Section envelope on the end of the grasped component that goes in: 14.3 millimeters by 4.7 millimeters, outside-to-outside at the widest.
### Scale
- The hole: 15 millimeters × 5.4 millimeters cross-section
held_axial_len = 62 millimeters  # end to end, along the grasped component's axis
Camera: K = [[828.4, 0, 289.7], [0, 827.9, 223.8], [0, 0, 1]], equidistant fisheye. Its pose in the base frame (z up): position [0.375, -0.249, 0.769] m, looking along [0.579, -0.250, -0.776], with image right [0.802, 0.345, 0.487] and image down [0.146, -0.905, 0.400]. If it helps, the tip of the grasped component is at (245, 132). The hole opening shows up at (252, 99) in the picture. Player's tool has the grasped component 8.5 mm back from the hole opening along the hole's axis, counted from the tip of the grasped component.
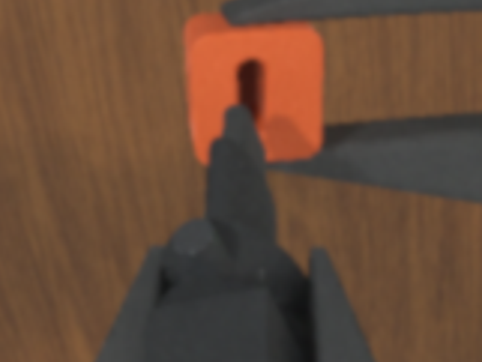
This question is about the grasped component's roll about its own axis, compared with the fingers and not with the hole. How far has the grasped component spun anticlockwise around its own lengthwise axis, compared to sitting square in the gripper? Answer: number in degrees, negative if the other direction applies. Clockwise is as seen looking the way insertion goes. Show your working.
Across its tip, its midline runs from (233, 135) to (257, 129)
Square in the fingers, that would run from (233, 132) to (257, 132)
So it's rolled about 18° anticlockwise
So: +18

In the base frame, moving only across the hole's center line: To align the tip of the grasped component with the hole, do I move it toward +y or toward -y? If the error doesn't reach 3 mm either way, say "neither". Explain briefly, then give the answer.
Move to the right ≈ 3.5 mm, along [0.69, 0.66, 0.30]
Move away from the viewer ≈ -2.1 mm, along [0.67, -0.74, 0.08]
y: 3.5 × 0.66 + -2.1 × -0.74 = 3.9 mm
So: +y

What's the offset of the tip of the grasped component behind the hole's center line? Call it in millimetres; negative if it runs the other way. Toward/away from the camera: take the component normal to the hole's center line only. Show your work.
Tip at (245, 132), hole at (252, 99)
Gap along the axis ≈ 8.5 mm
Pushed straight in, it lands at (239, 115)
Its miss has a component of 10.2 px away from the viewer
Scale that way ≈ 4.93 px/mm
Offset = 10.2 / 4.93 = 2.1 mm
So: +2.1

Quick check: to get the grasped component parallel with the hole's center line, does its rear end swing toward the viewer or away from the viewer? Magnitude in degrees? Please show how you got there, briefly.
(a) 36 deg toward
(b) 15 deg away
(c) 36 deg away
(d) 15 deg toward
Tip at (245, 132)
30 mm back along its center line: (242, 263)
If it were straight, that would be at (274, 209)
The difference has a component of 45.9 px away from the viewer
At about 5.74 px/mm, that's 45.9 / 5.74 = 8.0 mm
Its rear end leans asin(8.0 / 30) = 15° that way, so its tip points toward the viewer
So: d

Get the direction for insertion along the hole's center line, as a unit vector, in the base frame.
[0.28, 0.15, -0.95]

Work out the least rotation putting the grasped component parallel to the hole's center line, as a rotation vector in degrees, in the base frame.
[-21, 1, -6]

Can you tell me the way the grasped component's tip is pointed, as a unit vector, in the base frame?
[0.26, 0.50, -0.82]

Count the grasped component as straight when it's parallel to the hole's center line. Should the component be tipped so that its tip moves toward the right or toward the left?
Its tip should move toward the left.

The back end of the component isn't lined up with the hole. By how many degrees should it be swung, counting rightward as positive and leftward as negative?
+15°

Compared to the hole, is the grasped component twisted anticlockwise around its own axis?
yes

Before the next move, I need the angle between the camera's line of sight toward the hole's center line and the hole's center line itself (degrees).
22

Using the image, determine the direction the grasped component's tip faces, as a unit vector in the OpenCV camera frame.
[-0.02, -0.75, 0.66]

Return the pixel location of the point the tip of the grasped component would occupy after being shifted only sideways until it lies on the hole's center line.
(259, 115)
